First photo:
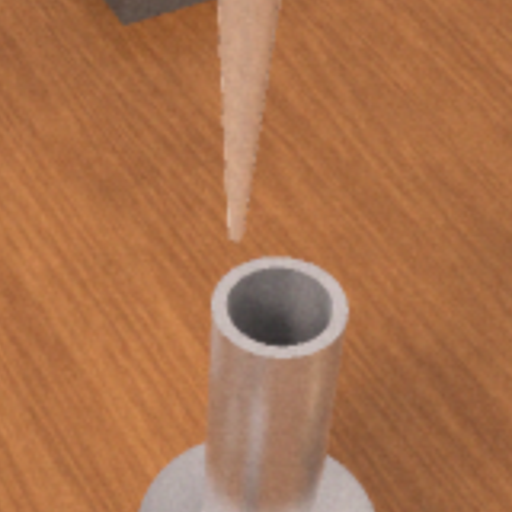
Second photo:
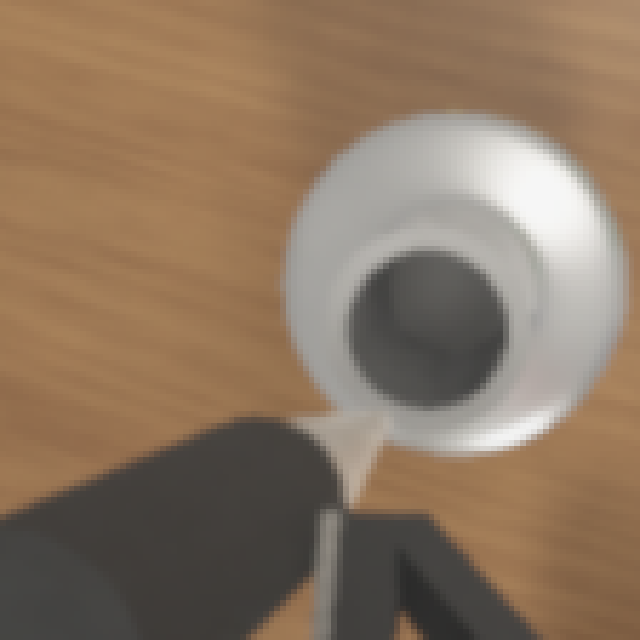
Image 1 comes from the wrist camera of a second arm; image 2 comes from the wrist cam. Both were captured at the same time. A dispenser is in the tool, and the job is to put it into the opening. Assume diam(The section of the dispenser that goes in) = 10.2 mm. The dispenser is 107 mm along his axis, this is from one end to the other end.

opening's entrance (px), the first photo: [279, 306]
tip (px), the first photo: [235, 236]
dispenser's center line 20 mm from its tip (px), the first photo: [242, 116]
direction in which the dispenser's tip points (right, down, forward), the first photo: [0.01, 0.67, 0.74]
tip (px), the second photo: [379, 422]
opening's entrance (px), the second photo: [427, 329]
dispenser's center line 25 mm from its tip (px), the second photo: [335, 452]
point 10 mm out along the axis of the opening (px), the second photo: [421, 340]
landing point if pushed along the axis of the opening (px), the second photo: [393, 398]
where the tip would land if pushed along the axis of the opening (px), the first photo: [230, 316]
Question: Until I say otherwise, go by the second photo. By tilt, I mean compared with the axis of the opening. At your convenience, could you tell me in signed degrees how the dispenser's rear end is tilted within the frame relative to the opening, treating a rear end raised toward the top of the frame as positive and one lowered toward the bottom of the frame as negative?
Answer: +2.8°
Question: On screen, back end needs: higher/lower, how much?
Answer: Lower, 2.8°
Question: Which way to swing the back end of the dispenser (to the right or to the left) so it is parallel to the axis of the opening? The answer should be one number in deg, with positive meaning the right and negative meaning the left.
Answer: 3.0
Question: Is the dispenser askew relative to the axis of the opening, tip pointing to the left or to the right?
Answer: right
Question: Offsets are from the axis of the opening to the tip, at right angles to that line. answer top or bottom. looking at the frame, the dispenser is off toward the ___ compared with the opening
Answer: bottom
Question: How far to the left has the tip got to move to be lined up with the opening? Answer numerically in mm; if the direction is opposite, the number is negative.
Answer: -3.4
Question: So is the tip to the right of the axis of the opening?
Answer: no
